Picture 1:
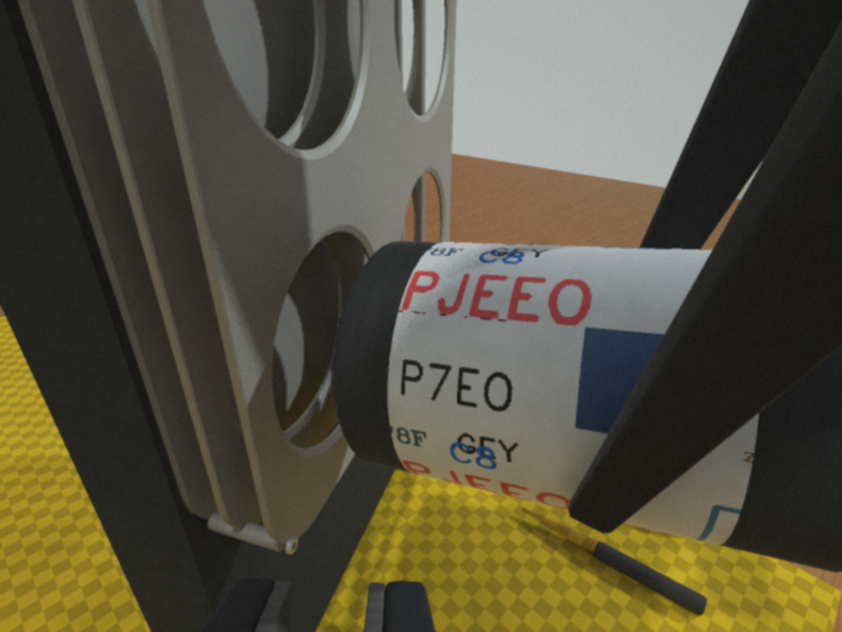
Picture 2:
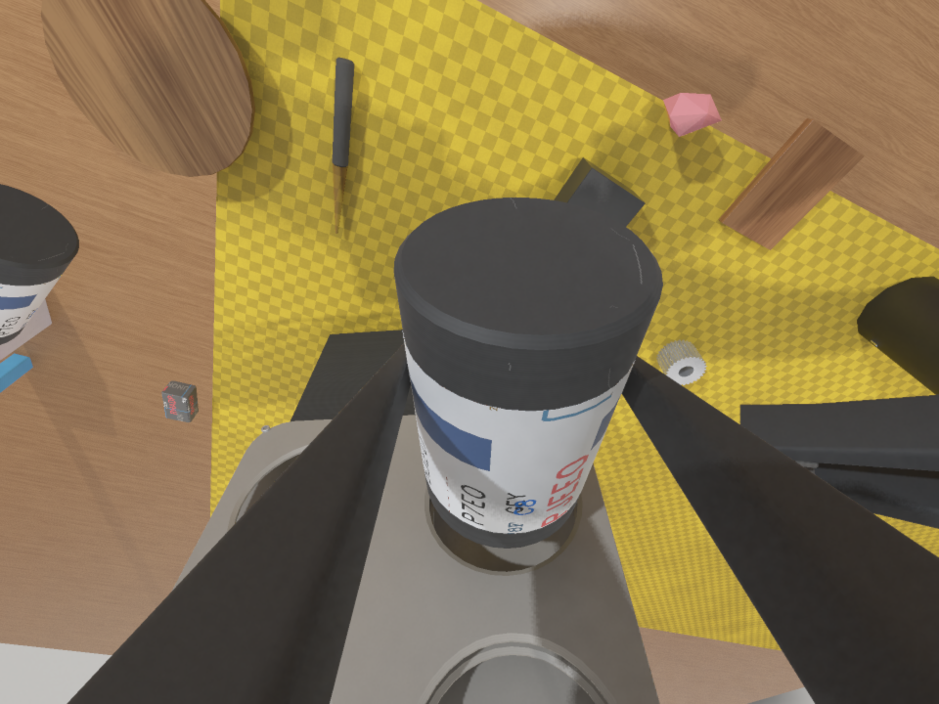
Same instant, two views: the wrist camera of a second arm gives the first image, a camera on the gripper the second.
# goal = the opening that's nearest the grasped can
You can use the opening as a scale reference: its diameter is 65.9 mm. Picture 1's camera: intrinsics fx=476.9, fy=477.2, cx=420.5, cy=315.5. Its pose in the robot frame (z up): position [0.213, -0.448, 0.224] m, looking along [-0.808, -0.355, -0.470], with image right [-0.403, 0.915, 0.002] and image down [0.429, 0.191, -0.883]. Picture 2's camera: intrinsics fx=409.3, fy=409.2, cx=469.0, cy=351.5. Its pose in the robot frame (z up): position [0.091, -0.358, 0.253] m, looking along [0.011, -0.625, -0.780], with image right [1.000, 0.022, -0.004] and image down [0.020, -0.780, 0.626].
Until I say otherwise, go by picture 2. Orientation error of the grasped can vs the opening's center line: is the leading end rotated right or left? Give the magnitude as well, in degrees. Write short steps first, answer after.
Leading end at [501, 471]
50 mm back along its center line: [510, 396]
If it were straight, that would be at [497, 384]
The difference has a component of 11.9 px right
At about 2.94 px/mm, that's 11.9 / 2.94 = 4.0 mm
Its tail end leans asin(4.0 / 50) = 5° that way, so its leading end points left
So: left, 5°
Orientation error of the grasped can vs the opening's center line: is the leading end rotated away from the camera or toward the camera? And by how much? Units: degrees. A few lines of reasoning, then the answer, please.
If it were straight, the grasped can would be seen about 35° from end-on
It's seen about 29° from end-on
Its tail end leans 35 - 29 = 6° toward the camera, so its leading end points away from the camera
So: away, 6°
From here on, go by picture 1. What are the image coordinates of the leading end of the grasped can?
[389, 350]
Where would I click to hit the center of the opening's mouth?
[338, 340]
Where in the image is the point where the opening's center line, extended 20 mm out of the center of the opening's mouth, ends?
[400, 351]
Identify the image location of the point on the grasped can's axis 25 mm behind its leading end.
[471, 361]
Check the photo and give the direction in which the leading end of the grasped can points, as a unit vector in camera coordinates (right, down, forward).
[-0.92, -0.09, 0.38]
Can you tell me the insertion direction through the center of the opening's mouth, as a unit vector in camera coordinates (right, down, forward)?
[-0.95, -0.15, 0.27]
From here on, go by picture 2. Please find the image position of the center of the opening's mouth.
[501, 493]
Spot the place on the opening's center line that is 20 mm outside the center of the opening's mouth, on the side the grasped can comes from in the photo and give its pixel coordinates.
[500, 466]
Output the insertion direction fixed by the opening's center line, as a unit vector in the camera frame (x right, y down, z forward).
[0.08, 0.78, 0.62]
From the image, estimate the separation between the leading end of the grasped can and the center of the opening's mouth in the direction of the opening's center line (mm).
16.9 mm
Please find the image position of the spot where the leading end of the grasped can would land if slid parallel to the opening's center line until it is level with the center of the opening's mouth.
[503, 493]
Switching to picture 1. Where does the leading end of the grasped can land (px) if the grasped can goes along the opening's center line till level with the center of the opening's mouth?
[337, 341]
